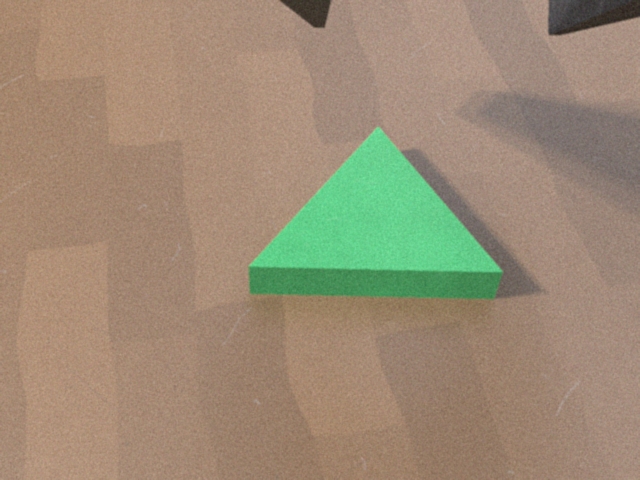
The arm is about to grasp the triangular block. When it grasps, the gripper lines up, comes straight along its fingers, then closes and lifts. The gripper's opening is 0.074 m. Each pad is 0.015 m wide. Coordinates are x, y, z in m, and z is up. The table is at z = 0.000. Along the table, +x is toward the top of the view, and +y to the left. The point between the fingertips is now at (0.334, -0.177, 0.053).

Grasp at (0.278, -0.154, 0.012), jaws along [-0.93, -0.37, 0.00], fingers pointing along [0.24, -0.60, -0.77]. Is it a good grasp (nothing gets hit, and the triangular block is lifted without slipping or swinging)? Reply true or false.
false
